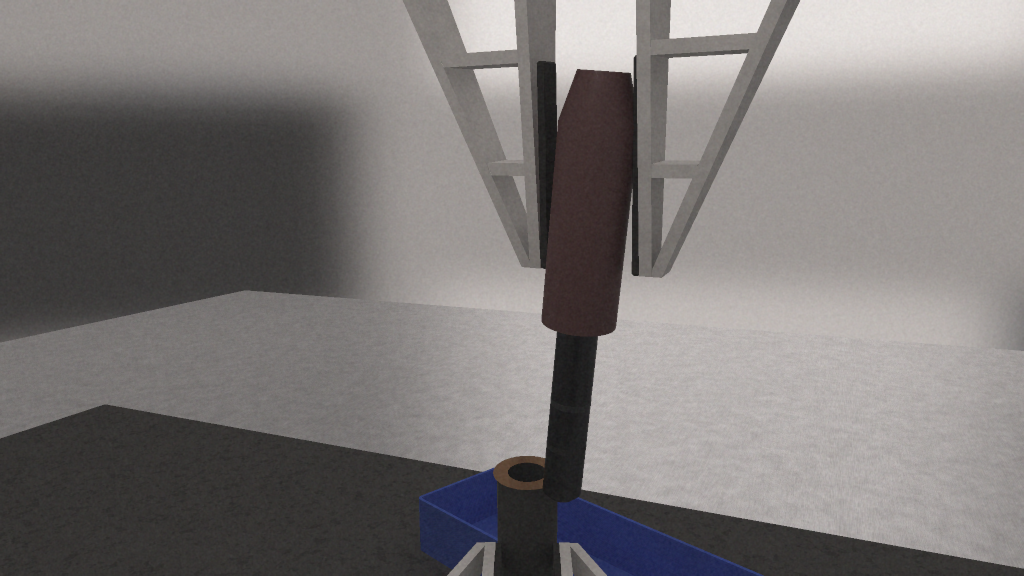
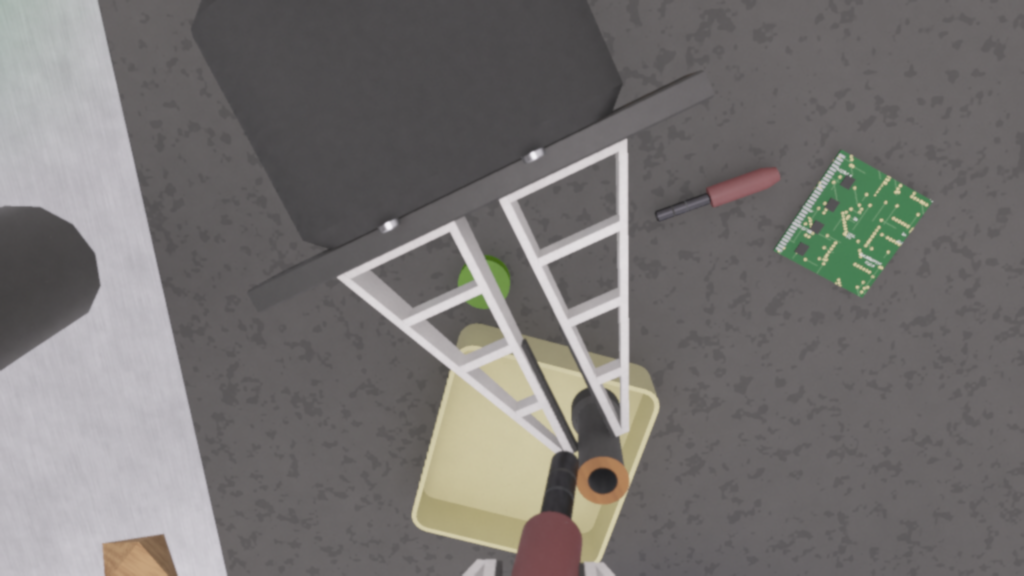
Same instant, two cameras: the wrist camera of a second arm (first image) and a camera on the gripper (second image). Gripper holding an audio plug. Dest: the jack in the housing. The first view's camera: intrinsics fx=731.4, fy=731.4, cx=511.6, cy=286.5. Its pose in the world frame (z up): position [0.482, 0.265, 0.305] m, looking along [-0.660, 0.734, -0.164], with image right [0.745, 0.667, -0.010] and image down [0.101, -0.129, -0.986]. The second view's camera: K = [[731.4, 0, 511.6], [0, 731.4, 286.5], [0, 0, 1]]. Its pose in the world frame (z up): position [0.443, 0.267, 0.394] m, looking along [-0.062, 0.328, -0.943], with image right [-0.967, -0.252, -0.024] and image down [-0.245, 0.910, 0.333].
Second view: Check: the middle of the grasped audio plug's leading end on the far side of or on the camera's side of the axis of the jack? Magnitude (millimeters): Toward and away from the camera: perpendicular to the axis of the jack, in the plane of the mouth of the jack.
Camera's side, 5.3 mm

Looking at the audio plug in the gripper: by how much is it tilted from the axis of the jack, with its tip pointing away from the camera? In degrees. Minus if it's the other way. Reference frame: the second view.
1

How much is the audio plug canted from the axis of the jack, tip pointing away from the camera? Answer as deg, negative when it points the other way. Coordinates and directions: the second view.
1
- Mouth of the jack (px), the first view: [527, 472]
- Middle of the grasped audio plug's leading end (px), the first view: [561, 494]
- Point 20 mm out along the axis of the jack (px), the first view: [527, 364]
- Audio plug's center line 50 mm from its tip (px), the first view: [591, 192]
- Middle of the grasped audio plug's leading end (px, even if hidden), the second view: [565, 461]
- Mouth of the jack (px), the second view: [602, 480]
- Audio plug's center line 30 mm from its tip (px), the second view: [551, 539]
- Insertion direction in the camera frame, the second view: [0.07, -0.26, 0.96]
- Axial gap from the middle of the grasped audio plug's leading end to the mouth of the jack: 0.3 mm
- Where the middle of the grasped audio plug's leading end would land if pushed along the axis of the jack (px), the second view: [565, 460]
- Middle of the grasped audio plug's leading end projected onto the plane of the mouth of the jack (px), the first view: [561, 496]
